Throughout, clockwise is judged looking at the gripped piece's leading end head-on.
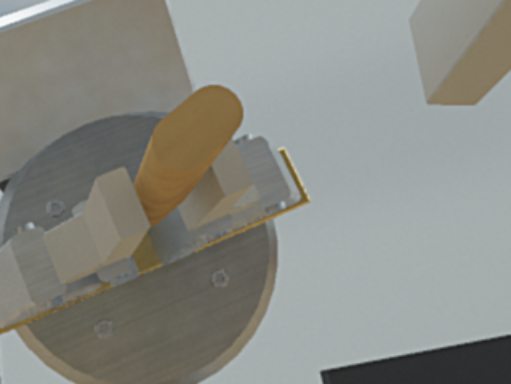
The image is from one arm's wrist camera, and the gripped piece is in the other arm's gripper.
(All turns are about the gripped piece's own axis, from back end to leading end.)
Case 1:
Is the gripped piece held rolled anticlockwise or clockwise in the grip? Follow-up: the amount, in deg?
anticlockwise, 19°

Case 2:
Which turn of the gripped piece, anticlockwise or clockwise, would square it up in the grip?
clockwise
